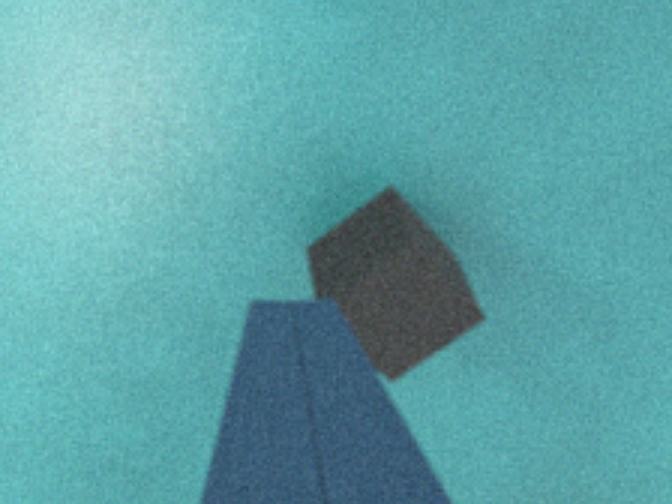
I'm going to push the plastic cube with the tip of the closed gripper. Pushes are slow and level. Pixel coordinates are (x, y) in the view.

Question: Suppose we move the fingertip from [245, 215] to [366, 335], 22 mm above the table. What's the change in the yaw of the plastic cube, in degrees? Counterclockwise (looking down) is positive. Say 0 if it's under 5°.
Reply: 55
